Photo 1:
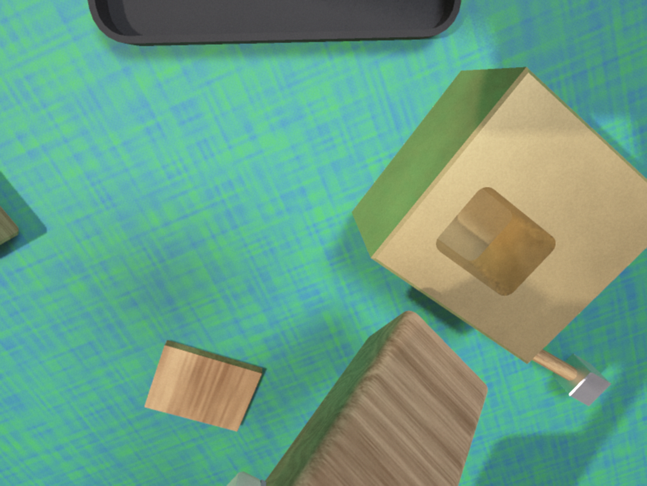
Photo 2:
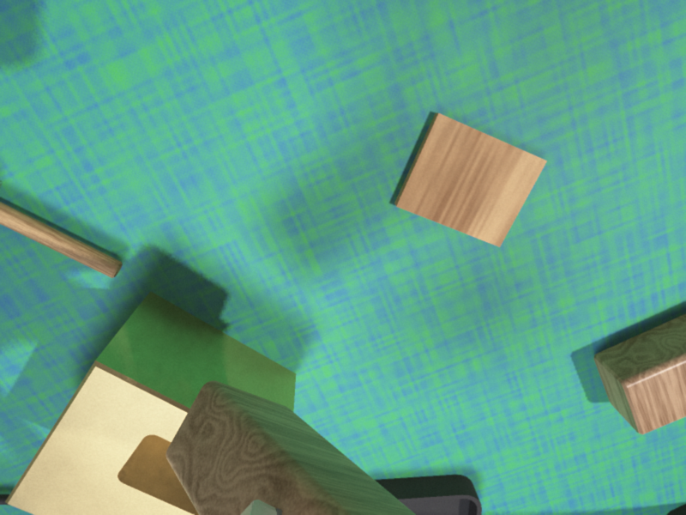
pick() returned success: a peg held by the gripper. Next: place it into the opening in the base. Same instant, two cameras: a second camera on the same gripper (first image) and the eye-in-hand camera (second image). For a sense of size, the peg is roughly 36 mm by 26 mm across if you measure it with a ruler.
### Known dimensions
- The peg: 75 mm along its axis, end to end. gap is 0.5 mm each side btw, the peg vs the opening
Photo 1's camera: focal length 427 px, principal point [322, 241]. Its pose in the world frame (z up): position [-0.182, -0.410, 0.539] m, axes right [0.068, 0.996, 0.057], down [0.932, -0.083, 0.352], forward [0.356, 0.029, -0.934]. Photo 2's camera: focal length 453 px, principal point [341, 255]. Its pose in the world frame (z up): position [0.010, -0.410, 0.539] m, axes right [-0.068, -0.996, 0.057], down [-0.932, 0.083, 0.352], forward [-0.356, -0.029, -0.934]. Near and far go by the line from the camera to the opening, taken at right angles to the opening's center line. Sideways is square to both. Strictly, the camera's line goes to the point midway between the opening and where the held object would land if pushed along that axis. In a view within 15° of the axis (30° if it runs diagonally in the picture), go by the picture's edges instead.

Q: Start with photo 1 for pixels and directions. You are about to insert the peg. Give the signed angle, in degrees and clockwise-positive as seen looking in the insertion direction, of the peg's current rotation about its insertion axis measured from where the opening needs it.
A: +2°
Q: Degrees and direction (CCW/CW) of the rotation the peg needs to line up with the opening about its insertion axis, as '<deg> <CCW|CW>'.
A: 2 CCW
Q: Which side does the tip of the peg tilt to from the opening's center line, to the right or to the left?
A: Right
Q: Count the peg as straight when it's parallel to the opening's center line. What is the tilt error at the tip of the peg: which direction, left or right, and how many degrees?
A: Right, 31°
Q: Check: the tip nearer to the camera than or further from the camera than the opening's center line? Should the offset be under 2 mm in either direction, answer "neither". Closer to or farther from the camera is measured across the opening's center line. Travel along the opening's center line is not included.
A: Further
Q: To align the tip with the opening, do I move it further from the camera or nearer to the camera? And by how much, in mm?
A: Nearer, 11.6 mm
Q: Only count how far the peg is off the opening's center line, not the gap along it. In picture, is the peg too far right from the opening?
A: No
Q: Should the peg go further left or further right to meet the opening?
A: right
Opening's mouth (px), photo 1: [496, 244]
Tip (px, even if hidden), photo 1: [424, 362]
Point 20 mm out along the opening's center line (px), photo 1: [525, 267]
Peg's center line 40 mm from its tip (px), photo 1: [375, 457]
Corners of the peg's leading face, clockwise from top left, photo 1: [369, 339], [412, 309], [487, 387], [436, 409]
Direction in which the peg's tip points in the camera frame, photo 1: [0.51, -0.42, 0.75]
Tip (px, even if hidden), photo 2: [231, 430]
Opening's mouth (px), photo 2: [175, 476]
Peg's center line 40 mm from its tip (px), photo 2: [297, 504]
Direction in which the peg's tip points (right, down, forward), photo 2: [-0.60, -0.16, 0.78]
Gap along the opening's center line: 16.8 mm
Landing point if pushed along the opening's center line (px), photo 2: [240, 396]
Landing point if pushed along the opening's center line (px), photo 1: [412, 334]
